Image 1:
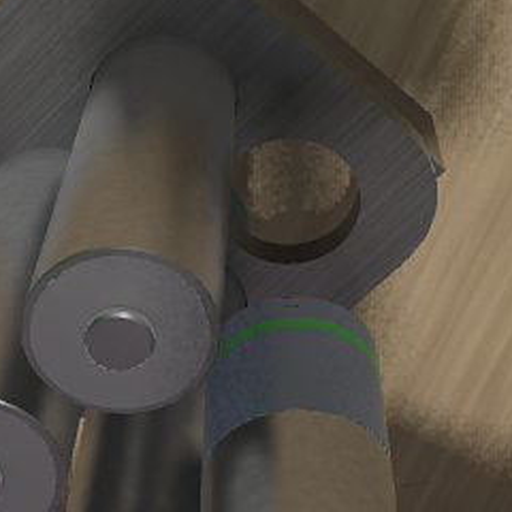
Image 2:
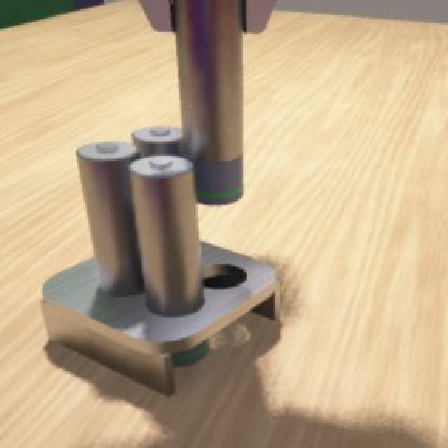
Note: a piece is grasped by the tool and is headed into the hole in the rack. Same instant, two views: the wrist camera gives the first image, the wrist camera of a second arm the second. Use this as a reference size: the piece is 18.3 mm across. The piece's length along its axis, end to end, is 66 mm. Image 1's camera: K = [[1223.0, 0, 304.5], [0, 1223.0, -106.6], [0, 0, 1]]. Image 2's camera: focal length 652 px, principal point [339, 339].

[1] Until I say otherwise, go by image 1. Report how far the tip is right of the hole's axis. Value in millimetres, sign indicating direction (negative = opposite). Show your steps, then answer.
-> Tip at [292, 359], hole at [289, 202]
Gap along the axis ≈ 30.4 mm
Pushed straight in, it lands at [289, 202]
Its miss has a component of 0.0 px left
Scale that way ≈ 7.67 px/mm
Offset = 0.0 / 7.67 = 0.0 mm
Answer: 0.0

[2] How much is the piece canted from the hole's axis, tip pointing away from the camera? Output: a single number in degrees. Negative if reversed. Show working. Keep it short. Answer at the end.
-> Tip at [292, 359]
10 mm back along its center line: [295, 436]
If it were straight, that would be at [293, 427]
The difference has a component of 9.7 px farther from the camera
At about 8.2 px/mm, that's 9.7 / 8.2 = 1.2 mm
Its back end leans asin(1.2 / 10) = 7° that way, so its tip points closer to the camera
Answer: -7

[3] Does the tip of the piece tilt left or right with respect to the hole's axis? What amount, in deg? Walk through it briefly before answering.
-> Tip at [292, 359]
10 mm back along its center line: [295, 436]
If it were straight, that would be at [293, 427]
The difference has a component of 1.7 px right
At about 10.08 px/mm, that's 1.7 / 10.08 = 0.2 mm
Its back end leans asin(0.2 / 10) = 1° that way, so its tip points left
Answer: 1° left
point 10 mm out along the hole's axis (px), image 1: [289, 247]
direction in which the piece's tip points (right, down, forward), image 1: [-0.04, -0.42, 0.91]
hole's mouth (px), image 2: [220, 276]
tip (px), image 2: [215, 193]
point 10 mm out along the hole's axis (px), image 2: [218, 250]
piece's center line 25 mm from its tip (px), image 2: [212, 117]
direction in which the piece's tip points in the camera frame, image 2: [-0.09, 0.76, 0.64]
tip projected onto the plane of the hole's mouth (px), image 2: [220, 276]
